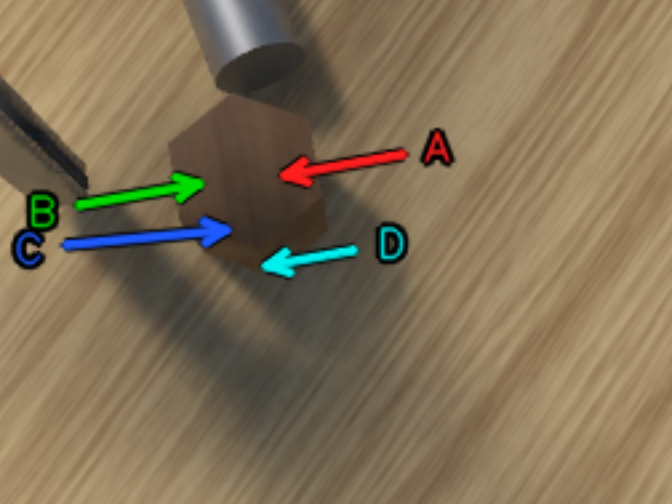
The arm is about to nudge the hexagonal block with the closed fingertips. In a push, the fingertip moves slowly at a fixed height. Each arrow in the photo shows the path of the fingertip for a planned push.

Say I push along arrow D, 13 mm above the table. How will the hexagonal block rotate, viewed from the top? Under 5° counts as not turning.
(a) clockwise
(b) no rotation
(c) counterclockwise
a
